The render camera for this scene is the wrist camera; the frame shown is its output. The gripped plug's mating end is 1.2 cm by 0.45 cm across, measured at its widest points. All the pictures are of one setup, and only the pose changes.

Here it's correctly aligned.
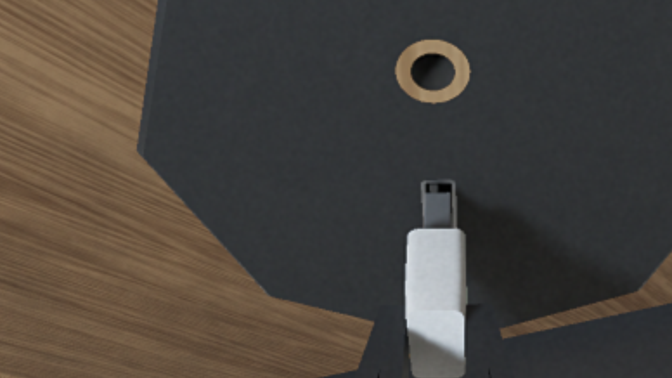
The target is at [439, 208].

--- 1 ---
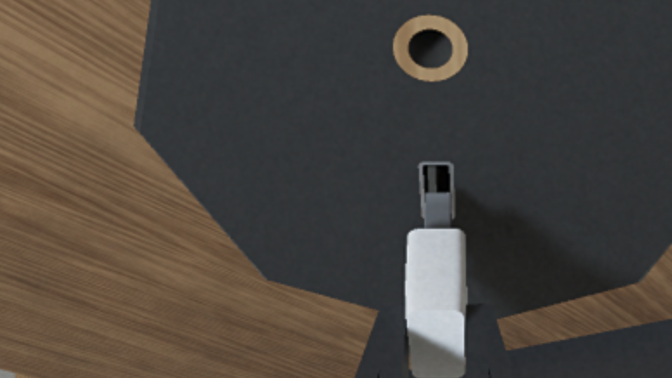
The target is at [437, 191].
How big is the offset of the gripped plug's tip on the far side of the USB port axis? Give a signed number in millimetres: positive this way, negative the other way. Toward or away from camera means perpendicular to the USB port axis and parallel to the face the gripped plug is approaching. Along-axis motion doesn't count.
3.1
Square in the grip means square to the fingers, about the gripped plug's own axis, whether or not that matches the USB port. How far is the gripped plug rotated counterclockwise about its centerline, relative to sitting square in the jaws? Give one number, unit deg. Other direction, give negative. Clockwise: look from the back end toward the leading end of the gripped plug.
0
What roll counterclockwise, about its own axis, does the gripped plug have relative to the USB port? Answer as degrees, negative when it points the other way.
0
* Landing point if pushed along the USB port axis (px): [440, 204]

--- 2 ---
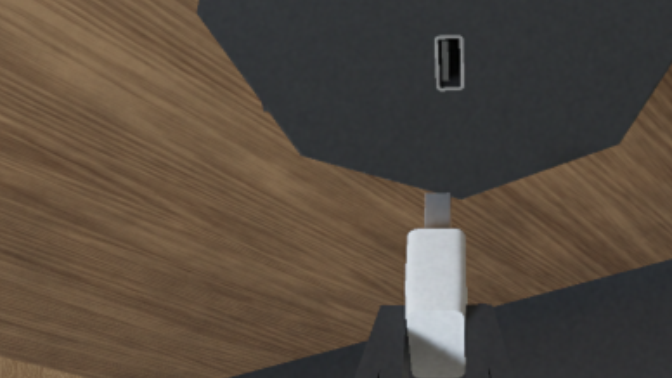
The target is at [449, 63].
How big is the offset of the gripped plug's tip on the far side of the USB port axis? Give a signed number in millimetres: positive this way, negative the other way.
-1.3
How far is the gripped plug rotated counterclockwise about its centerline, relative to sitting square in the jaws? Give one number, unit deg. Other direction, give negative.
0
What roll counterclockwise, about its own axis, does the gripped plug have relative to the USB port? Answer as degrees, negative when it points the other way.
0
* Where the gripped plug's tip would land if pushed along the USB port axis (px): [435, 58]

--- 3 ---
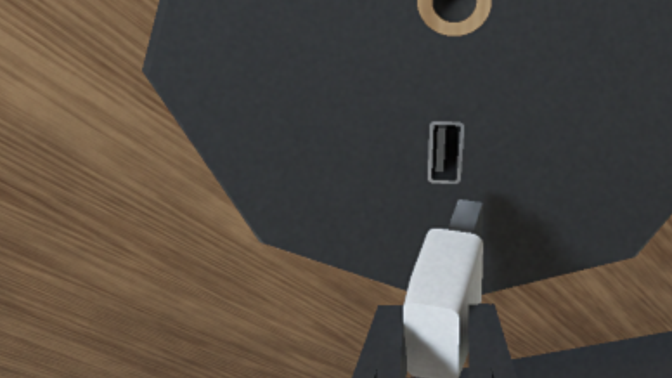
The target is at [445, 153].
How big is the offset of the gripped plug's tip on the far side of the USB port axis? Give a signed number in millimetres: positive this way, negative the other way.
9.1
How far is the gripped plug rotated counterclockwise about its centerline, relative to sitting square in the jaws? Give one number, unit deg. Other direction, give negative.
-1
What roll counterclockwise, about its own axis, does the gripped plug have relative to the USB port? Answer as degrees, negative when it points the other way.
3
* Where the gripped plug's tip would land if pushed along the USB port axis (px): [469, 193]

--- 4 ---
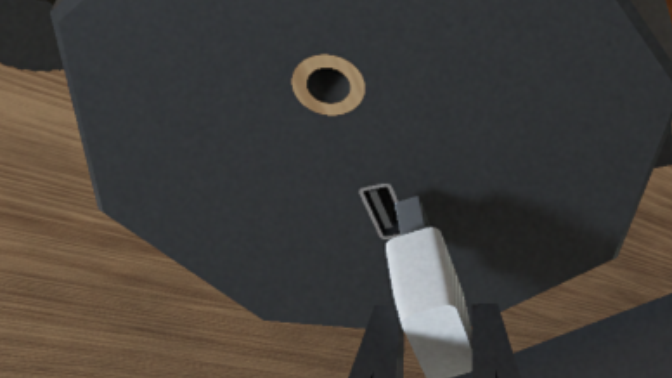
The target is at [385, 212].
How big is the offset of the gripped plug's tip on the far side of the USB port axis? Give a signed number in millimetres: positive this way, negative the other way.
-1.7
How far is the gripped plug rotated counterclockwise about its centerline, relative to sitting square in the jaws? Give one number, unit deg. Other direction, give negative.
13
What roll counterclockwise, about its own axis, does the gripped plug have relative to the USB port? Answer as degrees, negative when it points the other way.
-1
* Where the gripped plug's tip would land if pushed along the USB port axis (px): [416, 207]

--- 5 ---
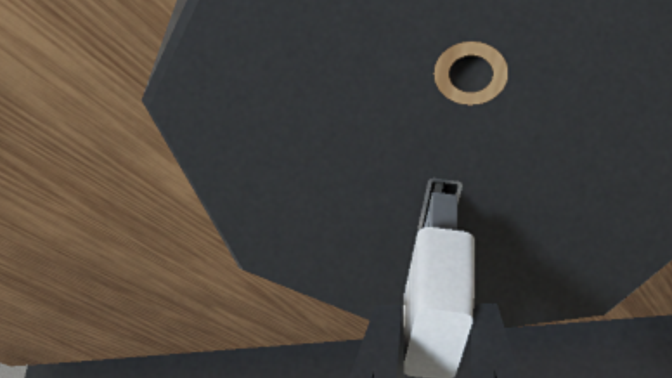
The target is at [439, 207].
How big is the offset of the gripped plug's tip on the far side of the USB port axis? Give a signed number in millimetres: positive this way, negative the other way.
0.0
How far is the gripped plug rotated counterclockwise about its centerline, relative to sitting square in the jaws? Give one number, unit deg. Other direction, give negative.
-12
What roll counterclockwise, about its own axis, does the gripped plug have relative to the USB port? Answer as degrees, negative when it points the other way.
0
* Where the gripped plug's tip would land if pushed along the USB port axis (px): [439, 207]

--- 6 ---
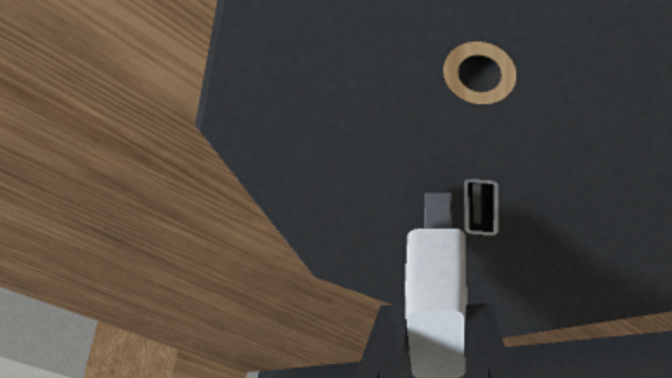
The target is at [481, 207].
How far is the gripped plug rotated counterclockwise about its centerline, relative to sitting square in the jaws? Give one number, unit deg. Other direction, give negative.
0
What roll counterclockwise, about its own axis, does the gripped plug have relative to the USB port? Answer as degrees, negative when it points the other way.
0
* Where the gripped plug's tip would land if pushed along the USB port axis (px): [443, 200]

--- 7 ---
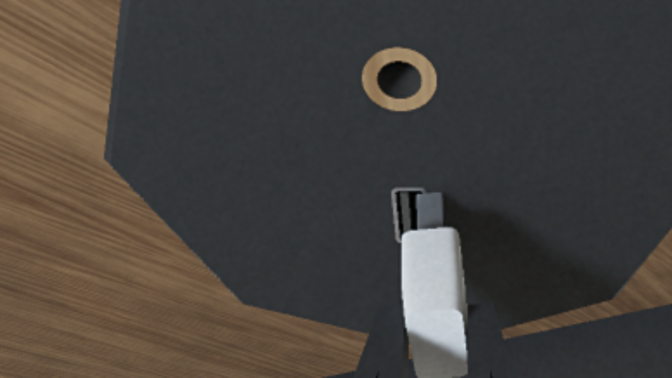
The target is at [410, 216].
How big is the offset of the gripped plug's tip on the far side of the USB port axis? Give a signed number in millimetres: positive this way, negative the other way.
-0.3
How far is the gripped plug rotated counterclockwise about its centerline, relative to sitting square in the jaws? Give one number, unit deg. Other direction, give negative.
3
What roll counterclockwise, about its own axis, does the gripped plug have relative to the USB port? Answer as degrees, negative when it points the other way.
4
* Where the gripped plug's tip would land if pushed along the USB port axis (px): [432, 215]
